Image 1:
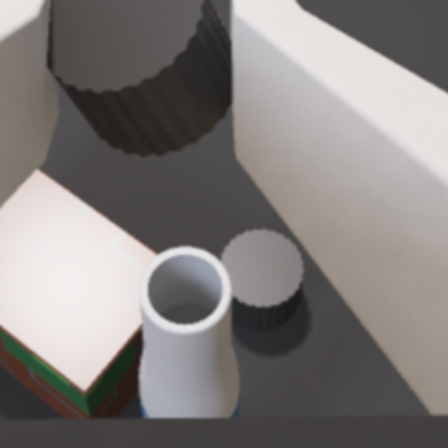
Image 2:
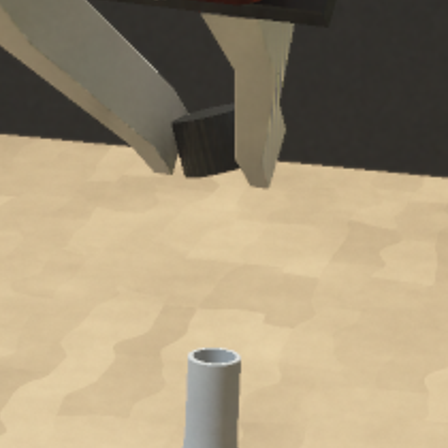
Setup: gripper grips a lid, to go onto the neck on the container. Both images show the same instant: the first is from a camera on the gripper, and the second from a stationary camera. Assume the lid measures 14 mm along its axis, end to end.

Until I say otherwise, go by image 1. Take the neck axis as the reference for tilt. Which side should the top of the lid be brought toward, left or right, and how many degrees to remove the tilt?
Right, 17°

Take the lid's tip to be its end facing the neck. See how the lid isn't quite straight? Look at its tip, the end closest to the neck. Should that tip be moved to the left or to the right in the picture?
Left

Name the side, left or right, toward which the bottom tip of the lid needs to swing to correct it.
left

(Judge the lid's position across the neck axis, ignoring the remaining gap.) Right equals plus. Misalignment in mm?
-1.5 mm

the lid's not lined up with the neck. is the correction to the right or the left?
to the right

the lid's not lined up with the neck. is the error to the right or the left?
to the left

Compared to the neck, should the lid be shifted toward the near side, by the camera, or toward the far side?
Toward the near side, 4.5 mm.
